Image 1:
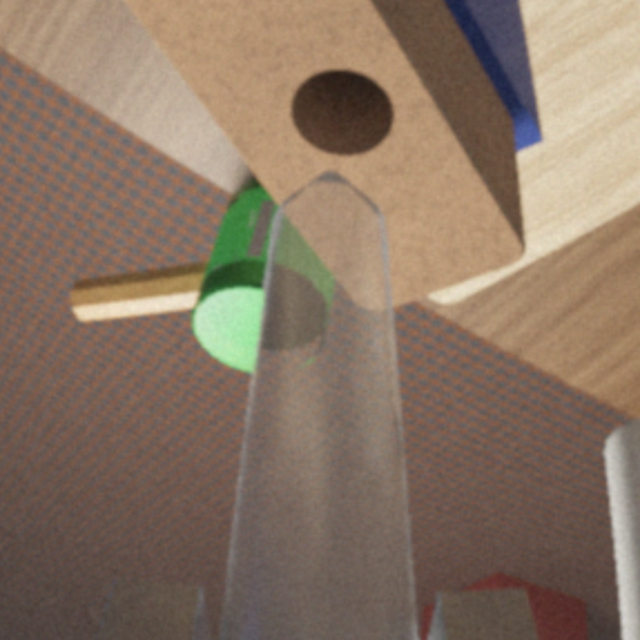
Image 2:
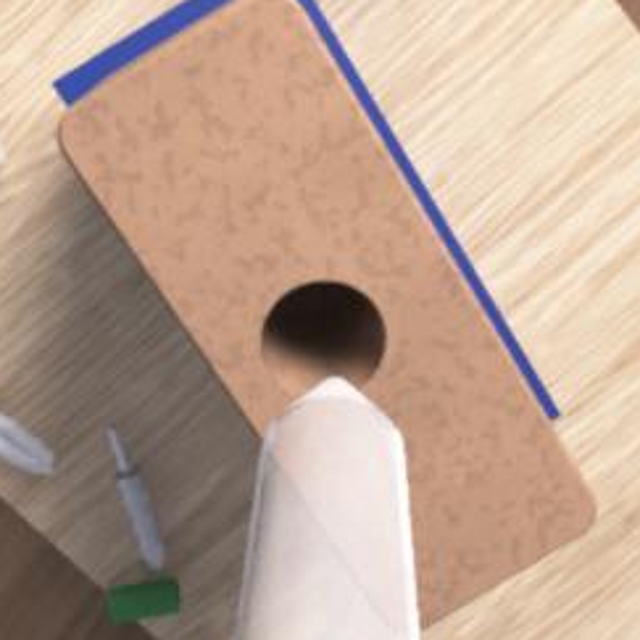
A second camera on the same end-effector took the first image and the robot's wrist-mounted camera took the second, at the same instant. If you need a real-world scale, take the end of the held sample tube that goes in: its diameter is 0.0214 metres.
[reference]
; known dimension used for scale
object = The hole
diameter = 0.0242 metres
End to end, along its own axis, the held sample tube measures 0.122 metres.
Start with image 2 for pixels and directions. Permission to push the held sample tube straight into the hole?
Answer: No. Tilt the held sample tube's rear end 8 degrees right and 7 degrees towards the camera, pivoting on its tip. Then guide it straight in.
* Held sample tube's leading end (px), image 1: [330, 181]
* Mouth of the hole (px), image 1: [342, 113]
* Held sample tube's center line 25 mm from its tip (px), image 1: [328, 249]
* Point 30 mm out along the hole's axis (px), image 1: [326, 194]
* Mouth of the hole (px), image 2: [323, 341]
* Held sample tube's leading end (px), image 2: [334, 391]
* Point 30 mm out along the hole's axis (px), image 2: [338, 403]
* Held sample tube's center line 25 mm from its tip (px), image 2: [331, 480]
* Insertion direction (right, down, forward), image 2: [-0.10, -0.21, 0.97]
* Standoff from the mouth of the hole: 2.53 cm
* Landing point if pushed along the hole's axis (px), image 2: [321, 340]
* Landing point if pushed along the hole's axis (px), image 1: [343, 114]
